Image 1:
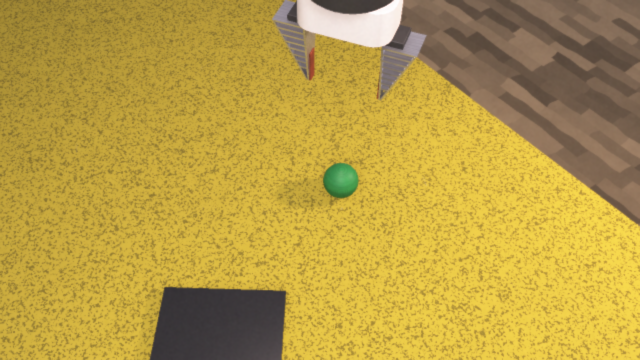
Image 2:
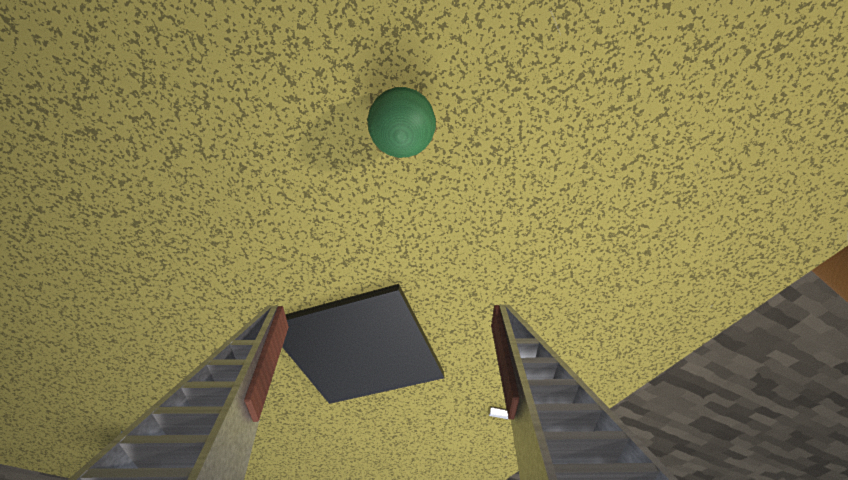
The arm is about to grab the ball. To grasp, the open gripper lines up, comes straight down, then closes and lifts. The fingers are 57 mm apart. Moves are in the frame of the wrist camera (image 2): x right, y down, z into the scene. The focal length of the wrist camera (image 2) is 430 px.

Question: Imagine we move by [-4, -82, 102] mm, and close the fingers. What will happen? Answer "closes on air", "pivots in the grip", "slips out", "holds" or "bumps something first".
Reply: holds
